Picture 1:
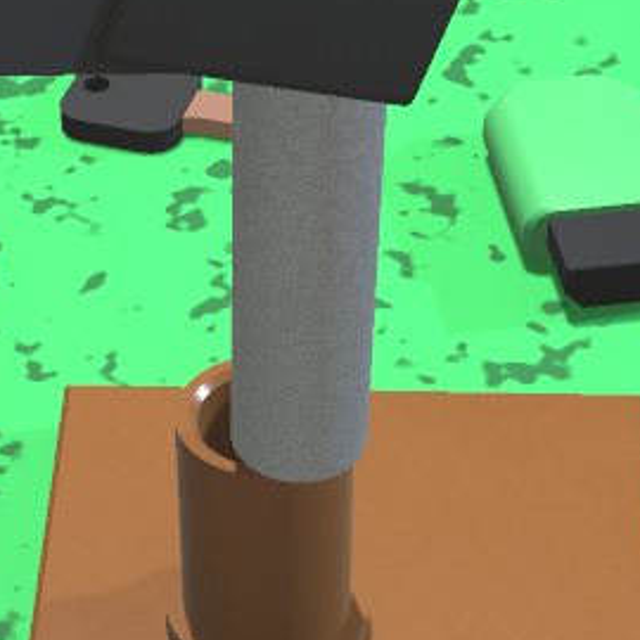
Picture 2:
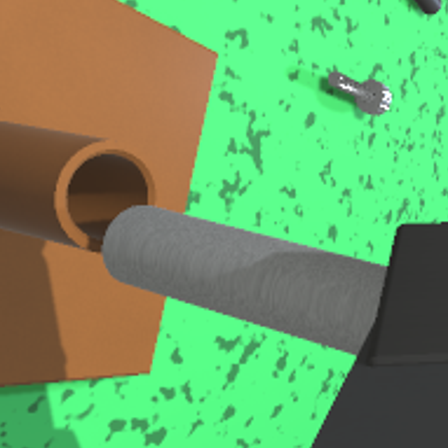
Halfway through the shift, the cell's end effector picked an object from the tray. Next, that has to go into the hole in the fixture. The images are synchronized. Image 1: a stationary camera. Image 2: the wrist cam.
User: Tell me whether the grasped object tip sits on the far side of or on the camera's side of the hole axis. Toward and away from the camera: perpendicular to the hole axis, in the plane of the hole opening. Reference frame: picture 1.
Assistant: camera's side
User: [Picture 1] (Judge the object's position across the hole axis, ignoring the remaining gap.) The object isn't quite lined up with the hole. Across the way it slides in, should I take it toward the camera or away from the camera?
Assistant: away
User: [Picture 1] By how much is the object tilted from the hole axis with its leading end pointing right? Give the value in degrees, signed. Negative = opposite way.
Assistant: -1.3
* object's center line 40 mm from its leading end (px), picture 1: (308, 136)
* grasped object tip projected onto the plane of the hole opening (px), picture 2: (125, 241)
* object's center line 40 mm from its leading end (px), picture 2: (329, 298)
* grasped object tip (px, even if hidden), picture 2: (132, 242)
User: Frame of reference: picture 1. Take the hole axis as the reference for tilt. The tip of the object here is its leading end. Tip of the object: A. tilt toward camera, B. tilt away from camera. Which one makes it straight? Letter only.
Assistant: A
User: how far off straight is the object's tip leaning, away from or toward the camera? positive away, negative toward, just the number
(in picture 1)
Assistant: +1.9°
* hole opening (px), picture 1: (264, 413)
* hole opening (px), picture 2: (113, 198)
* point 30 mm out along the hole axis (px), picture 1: (261, 183)
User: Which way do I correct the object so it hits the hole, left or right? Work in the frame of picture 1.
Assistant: left
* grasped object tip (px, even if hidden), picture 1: (298, 447)
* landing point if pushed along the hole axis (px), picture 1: (298, 458)
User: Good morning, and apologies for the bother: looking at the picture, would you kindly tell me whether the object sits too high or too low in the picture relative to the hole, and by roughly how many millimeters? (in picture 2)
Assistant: Too low, by 6.6 mm
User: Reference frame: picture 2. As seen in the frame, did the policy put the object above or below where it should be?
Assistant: Below
